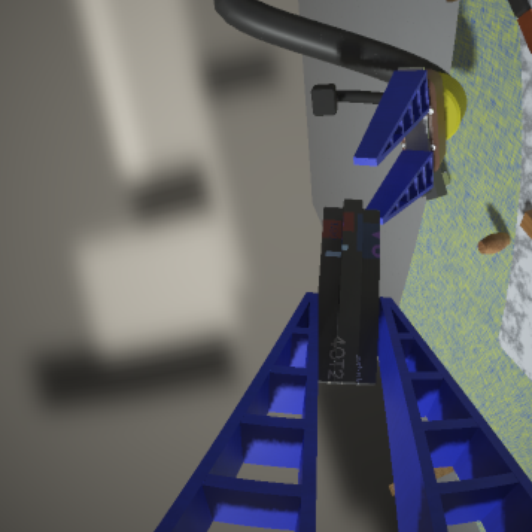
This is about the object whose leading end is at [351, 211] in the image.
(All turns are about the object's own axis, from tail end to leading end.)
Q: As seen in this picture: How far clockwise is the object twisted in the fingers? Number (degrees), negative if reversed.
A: -3

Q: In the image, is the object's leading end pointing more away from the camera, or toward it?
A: away

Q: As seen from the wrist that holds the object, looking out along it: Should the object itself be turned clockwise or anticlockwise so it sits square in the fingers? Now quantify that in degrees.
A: clockwise, 3°
